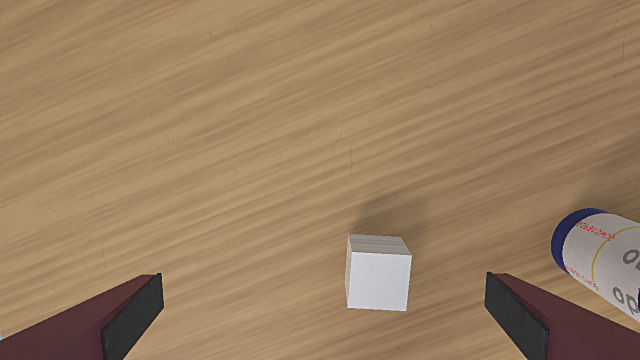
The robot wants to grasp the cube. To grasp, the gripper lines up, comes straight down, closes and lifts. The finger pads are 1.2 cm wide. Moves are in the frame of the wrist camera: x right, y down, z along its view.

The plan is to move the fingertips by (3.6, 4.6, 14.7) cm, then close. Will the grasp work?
Yes.

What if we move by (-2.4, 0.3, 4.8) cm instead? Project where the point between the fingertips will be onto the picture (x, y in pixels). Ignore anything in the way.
(269, 267)

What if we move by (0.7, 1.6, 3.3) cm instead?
(340, 306)

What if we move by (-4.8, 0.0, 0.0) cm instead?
(175, 289)
